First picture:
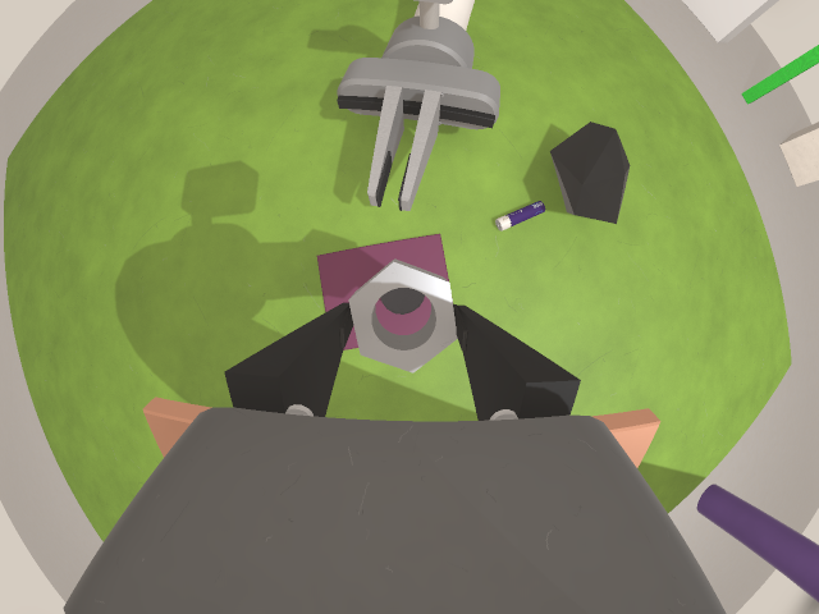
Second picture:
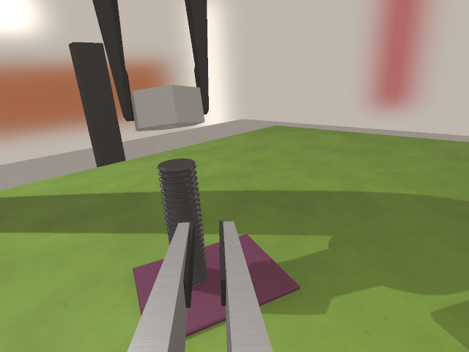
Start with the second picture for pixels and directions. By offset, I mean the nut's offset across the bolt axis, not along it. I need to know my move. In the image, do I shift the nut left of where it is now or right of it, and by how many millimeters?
Right of it, 1.0 mm

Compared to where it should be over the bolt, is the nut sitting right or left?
left

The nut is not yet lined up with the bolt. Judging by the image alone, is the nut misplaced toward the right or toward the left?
Toward the left

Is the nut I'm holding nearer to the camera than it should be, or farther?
It's farther than it should be.

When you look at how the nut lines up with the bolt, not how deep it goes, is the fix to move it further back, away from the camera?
No

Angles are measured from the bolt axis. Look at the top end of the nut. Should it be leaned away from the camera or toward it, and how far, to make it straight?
Toward the camera, 12 degrees
